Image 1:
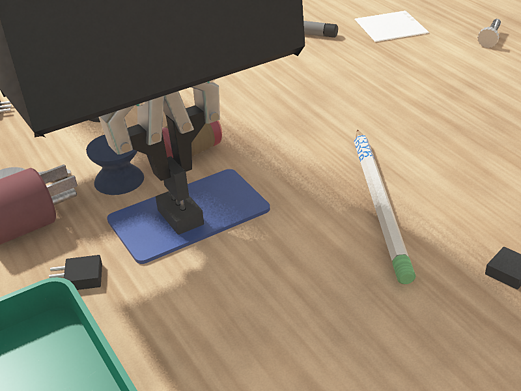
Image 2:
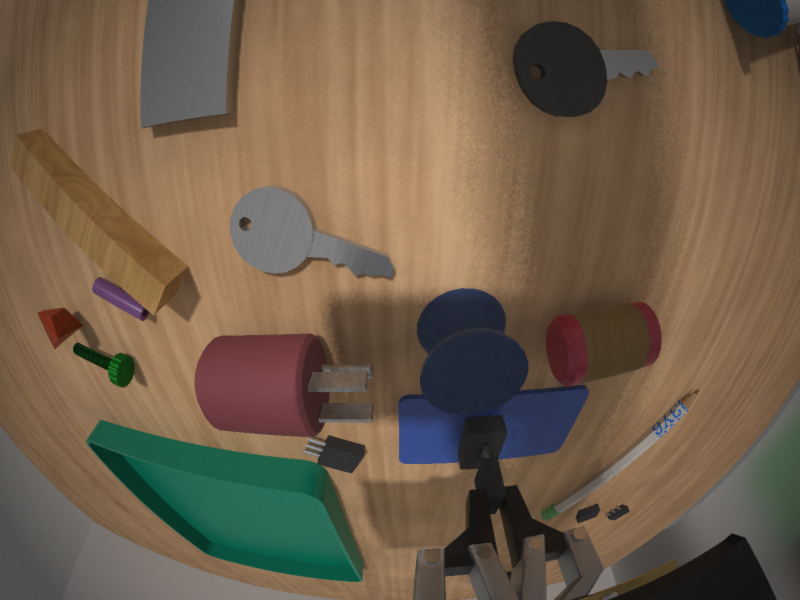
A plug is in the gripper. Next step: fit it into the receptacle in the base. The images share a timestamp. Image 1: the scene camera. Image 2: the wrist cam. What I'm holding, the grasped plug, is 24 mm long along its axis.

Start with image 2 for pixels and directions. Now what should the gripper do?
It's lined up and straight, so slide it straight in.
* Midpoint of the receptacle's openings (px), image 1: (178, 203)
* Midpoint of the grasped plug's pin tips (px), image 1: (178, 203)
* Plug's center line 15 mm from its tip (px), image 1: (174, 179)
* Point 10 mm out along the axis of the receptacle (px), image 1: (176, 187)
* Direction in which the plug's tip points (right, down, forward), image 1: [0.05, 0.79, 0.61]
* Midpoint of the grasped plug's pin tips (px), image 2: (482, 452)
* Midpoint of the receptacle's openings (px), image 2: (482, 452)
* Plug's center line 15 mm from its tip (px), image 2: (488, 485)
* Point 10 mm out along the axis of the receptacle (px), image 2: (486, 473)
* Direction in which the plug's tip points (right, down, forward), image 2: [0.00, -0.50, 0.87]
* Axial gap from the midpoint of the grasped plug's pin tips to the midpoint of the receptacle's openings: 0.2 mm
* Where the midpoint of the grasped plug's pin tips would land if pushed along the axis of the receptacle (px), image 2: (482, 452)
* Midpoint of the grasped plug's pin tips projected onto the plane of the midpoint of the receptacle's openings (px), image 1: (178, 203)
